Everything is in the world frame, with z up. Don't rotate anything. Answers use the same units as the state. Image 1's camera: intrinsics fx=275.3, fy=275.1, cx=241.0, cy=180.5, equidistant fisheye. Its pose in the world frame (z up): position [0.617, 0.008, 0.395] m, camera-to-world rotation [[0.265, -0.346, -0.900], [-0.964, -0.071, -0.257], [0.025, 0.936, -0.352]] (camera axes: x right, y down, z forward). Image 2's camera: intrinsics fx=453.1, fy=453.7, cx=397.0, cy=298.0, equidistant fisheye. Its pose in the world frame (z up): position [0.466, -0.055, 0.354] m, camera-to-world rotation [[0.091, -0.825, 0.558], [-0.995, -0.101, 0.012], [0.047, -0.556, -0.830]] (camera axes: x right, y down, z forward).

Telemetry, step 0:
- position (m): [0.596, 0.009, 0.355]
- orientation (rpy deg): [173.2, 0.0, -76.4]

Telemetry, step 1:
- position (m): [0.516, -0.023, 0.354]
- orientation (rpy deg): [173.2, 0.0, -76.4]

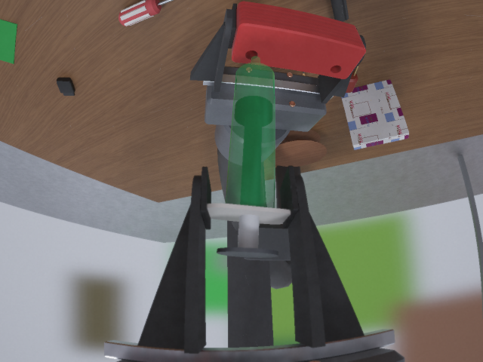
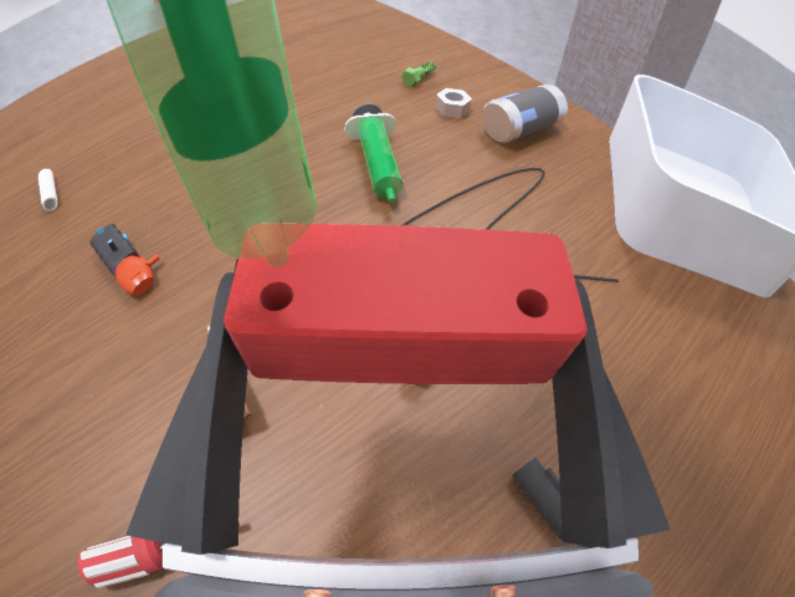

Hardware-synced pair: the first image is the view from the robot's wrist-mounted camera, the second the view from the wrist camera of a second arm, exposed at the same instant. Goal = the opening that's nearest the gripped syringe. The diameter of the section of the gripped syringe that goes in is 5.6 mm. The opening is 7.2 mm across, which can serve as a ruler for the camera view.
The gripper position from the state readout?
[0.516, -0.023, 0.354]
